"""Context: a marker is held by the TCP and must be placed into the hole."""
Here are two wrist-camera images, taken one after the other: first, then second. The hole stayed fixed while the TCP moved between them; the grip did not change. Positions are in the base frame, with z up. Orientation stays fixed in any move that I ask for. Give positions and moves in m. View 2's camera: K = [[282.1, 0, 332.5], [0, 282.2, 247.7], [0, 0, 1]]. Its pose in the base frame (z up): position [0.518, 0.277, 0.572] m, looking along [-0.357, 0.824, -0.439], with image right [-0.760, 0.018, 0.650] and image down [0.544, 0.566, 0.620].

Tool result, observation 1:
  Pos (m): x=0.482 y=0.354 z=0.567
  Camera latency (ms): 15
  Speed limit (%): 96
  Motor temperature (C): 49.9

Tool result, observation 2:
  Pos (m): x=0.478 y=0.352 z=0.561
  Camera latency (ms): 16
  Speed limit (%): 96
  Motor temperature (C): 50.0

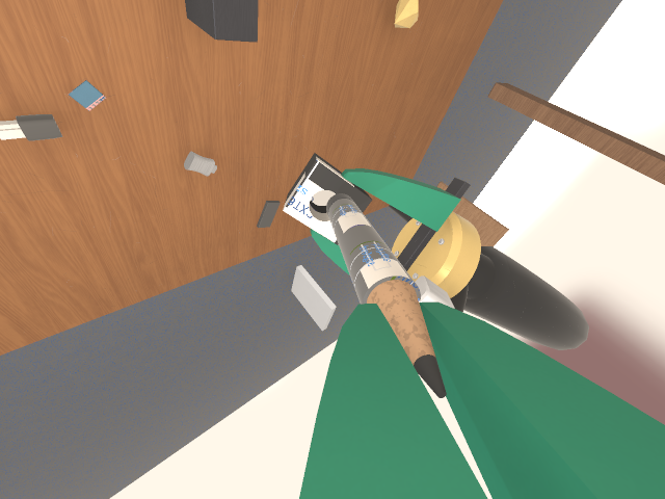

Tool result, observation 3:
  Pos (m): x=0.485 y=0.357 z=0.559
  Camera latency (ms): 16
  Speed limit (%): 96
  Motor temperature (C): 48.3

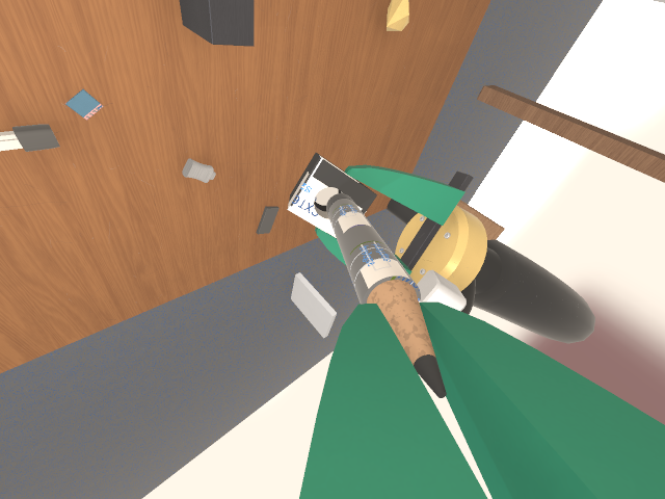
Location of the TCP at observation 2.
x=0.478 y=0.352 z=0.561

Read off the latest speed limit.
96%

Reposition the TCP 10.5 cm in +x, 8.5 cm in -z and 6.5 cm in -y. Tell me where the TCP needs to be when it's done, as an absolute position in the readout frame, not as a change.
x=0.590 y=0.292 z=0.474

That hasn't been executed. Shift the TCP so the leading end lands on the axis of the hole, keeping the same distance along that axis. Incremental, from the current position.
x=0.004 y=-0.001 z=-0.003
